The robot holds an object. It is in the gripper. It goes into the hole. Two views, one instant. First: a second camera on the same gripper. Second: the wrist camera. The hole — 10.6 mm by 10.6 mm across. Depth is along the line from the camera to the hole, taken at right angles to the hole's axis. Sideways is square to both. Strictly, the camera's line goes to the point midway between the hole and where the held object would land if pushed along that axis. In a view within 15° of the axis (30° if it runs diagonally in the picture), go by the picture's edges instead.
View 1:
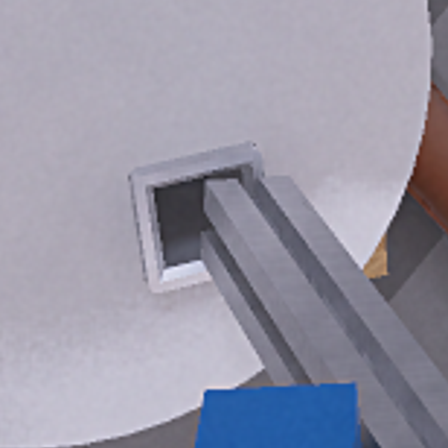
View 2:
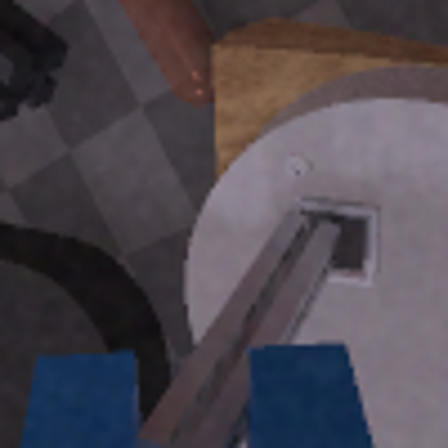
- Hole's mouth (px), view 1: (205, 222)
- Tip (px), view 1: (244, 217)
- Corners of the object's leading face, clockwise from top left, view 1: (205, 180), (288, 175), (282, 252), (200, 259)
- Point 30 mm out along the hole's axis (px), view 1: (285, 351)
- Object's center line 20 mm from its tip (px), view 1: (299, 298)
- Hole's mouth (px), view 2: (334, 243)
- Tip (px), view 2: (309, 242)
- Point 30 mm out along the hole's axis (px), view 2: (291, 325)
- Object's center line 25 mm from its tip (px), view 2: (270, 308)
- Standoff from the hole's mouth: 0.9 mm
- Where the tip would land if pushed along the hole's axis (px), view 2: (310, 240)
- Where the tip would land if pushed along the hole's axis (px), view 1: (242, 214)
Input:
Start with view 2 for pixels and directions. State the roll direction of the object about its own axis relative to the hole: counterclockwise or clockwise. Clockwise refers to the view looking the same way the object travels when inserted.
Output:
Clockwise
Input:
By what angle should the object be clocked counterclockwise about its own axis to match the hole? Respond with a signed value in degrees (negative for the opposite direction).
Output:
10
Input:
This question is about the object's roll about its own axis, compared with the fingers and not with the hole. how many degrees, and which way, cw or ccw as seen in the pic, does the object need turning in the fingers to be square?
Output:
10° ccw
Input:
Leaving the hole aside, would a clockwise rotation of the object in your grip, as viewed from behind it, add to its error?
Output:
Yes
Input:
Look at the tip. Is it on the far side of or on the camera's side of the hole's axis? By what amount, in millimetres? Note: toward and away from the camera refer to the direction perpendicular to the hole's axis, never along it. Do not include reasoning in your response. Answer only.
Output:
Far side, 1.8 mm
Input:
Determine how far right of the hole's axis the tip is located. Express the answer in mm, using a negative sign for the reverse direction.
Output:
-4.2
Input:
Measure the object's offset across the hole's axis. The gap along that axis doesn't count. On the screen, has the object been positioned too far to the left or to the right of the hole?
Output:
It has been positioned too far to the left.
